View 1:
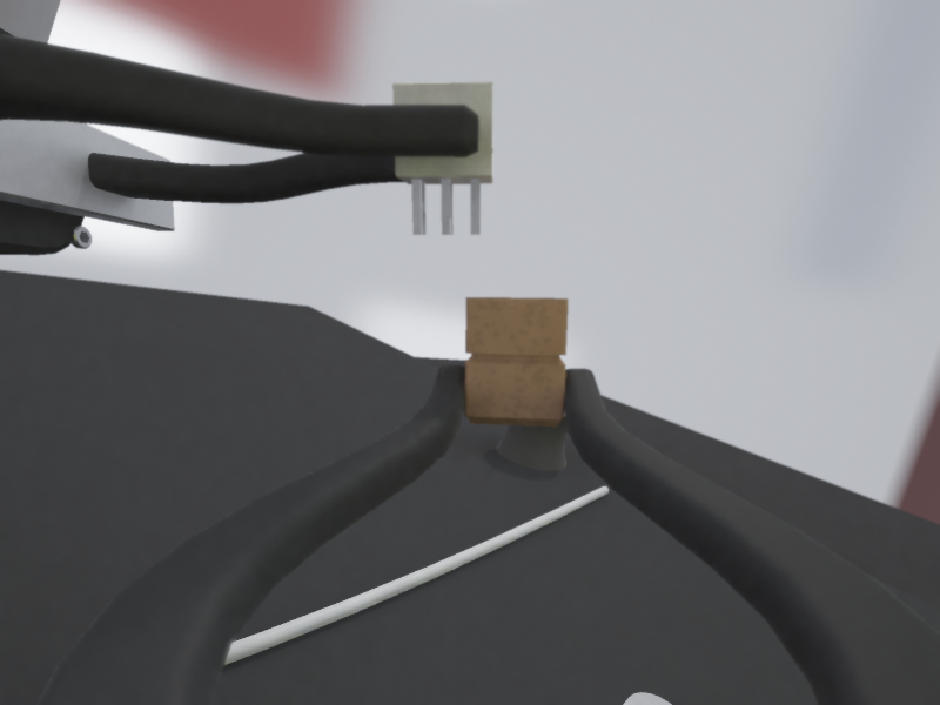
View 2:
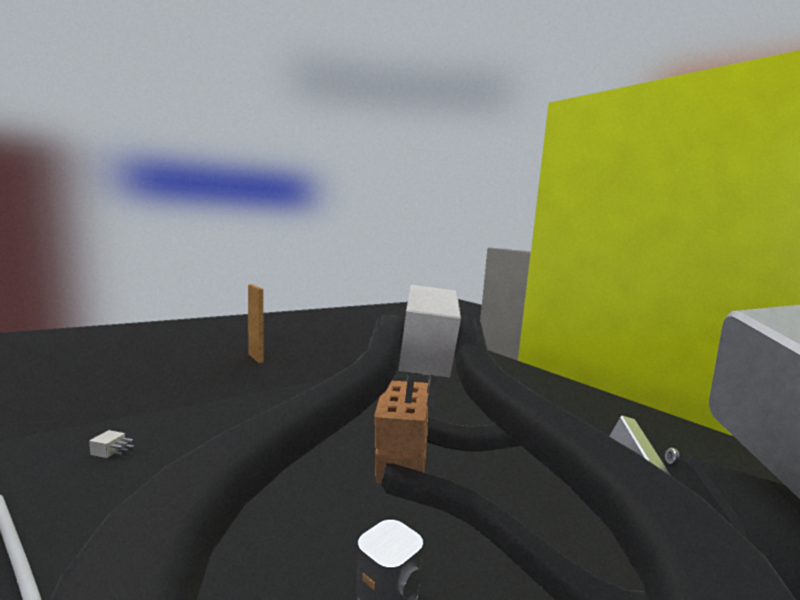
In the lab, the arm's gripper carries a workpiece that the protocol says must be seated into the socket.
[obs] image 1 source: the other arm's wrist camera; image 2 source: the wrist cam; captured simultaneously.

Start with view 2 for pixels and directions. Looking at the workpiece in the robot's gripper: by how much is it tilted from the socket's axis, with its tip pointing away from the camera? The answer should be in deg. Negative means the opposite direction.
1
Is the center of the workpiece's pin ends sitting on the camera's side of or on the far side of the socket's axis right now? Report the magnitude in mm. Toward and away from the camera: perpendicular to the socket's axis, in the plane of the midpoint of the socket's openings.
13.2 mm to the camera's side
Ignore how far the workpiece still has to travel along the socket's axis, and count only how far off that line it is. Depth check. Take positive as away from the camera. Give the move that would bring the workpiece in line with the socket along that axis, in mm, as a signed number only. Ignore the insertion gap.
+13.2
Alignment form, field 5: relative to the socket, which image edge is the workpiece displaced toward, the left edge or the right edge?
Right edge
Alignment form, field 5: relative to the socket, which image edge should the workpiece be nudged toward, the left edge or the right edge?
Left edge
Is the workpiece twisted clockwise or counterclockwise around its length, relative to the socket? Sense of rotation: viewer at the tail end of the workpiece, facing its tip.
Counterclockwise
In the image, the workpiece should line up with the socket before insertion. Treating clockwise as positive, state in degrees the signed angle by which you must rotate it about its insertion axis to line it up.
+2°
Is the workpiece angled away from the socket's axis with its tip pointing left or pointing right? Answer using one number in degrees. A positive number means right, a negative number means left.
-6
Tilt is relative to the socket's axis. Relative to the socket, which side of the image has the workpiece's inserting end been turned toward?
Left
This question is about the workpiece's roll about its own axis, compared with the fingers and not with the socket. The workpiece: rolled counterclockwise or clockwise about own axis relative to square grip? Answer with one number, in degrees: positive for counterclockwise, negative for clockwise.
0
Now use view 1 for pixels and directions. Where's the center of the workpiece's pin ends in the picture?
x=447, y=234
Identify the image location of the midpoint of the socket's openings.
x=516, y=297
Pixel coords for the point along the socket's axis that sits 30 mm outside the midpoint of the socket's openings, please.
x=520, y=135
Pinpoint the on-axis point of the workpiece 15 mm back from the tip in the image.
x=446, y=146
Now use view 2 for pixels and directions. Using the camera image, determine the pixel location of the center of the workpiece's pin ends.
x=419, y=390
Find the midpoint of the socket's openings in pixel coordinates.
x=403, y=398
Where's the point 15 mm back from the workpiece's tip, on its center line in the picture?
x=428, y=335
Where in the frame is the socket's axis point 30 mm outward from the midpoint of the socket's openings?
x=404, y=298
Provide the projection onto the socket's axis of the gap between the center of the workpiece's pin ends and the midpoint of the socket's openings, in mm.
11.2
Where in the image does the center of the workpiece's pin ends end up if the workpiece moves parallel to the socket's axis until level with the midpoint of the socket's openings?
x=418, y=428
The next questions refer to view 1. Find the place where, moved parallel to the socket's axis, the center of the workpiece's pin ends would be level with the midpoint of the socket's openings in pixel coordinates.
x=447, y=296
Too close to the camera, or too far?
Too close.
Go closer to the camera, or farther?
Farther.
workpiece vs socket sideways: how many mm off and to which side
13.1 mm, left
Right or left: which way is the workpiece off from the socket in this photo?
It's off to the left.
